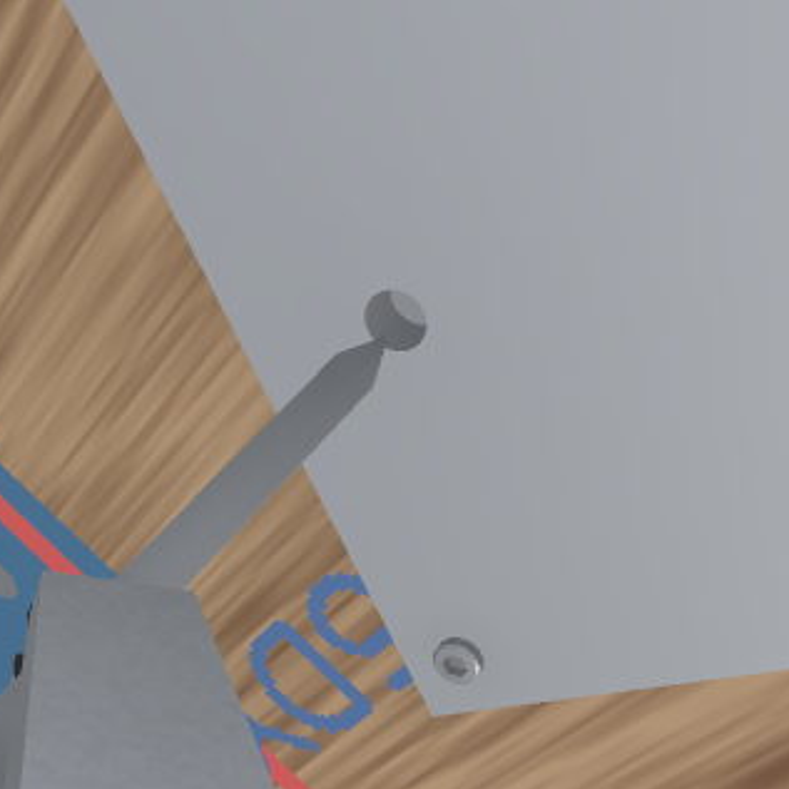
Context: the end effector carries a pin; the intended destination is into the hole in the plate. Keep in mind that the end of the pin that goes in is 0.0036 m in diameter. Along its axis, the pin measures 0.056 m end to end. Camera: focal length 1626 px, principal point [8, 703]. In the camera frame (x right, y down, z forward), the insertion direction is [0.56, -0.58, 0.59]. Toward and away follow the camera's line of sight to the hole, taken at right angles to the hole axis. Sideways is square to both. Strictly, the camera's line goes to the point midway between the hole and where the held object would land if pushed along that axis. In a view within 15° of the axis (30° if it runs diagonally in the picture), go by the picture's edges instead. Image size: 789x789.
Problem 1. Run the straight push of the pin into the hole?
Yes. It's lined up and straight, so push it straight in.
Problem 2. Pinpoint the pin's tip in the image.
[383, 340]
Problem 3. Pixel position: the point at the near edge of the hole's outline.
[415, 299]
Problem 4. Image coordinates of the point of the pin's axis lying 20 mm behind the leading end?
[258, 470]
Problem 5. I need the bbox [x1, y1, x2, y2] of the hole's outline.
[364, 289, 426, 351]
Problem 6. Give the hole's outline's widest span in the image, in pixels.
66
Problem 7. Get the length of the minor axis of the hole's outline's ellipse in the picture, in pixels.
57
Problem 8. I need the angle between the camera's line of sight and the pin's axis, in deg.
36
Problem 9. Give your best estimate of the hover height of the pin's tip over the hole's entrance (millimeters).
3
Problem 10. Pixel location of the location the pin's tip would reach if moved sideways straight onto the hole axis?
[380, 335]
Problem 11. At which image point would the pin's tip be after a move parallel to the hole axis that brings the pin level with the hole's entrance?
[398, 325]
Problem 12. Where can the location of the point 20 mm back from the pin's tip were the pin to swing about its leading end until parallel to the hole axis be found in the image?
[258, 470]
